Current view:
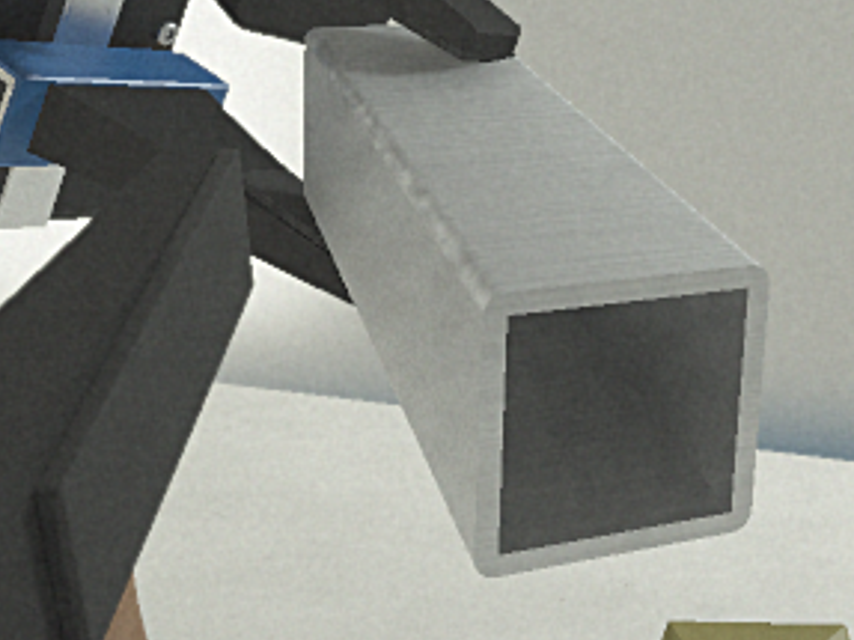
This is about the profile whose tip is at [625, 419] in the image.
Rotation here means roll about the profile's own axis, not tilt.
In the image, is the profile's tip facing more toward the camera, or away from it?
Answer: Toward

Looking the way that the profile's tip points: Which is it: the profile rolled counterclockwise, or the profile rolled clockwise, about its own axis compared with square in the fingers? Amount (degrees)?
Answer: Clockwise, 18°
